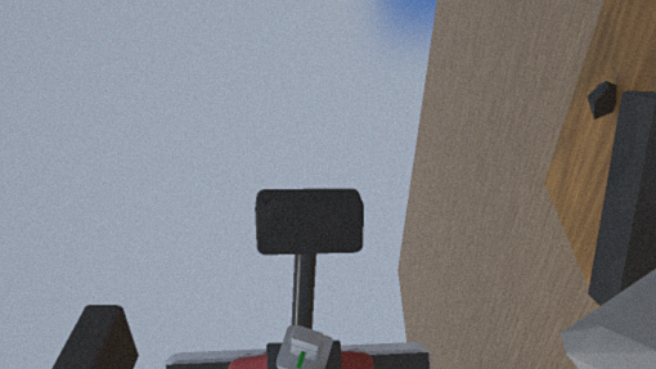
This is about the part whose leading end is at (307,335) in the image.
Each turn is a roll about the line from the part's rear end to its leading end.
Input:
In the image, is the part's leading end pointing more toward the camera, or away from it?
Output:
Toward
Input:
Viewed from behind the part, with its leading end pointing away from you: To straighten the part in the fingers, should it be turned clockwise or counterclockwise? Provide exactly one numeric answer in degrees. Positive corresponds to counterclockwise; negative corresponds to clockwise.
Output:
-19
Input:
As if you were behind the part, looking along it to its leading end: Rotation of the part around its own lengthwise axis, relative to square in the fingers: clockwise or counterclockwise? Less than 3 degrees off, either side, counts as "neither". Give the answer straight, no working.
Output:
Counterclockwise
